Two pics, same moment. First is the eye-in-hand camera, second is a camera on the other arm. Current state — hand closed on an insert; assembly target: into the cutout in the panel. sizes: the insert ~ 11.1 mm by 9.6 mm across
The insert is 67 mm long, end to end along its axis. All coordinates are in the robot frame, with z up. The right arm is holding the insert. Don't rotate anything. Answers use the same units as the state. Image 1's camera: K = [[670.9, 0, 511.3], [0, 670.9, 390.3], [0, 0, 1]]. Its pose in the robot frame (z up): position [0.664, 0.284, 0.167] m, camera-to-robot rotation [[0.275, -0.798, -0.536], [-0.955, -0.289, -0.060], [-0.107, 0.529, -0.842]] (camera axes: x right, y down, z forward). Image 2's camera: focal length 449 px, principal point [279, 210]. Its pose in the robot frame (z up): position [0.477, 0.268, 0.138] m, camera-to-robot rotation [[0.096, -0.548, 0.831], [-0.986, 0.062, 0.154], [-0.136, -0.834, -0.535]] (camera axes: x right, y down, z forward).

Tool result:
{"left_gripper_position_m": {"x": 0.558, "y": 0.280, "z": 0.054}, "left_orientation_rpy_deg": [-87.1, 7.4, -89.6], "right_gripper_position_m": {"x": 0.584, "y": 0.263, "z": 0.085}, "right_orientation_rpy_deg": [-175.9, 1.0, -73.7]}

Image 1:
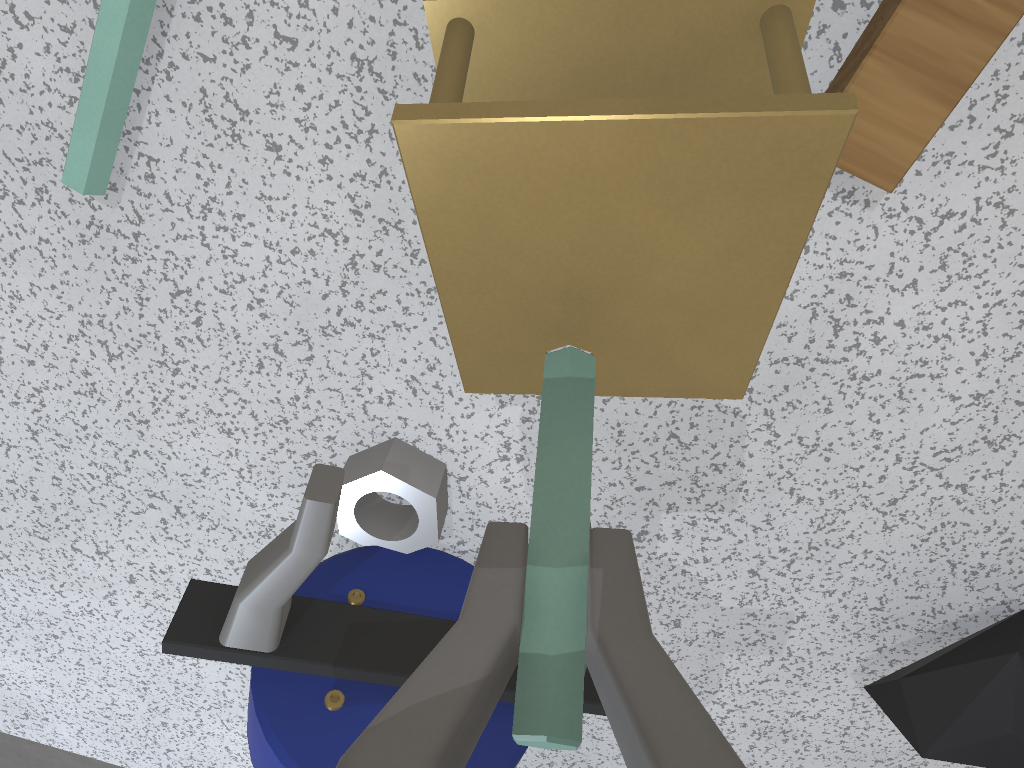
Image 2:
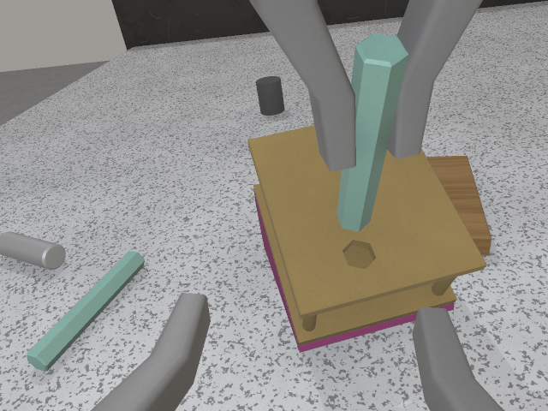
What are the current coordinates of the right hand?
{"x": 0.584, "y": 0.263, "z": 0.085}
